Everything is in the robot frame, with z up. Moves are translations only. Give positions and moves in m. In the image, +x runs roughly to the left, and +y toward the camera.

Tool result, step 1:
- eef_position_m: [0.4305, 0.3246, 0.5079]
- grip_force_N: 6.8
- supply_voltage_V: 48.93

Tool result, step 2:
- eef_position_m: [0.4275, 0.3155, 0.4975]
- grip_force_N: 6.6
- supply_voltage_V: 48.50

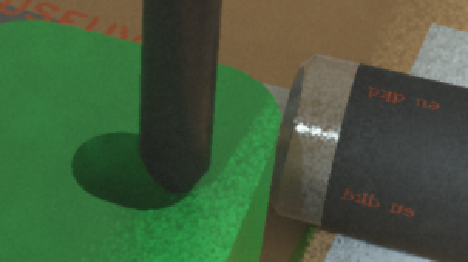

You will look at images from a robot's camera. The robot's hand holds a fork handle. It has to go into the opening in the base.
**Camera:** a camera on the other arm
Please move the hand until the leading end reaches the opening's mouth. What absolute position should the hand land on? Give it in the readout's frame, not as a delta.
[0.4328, 0.3135, 0.4973]
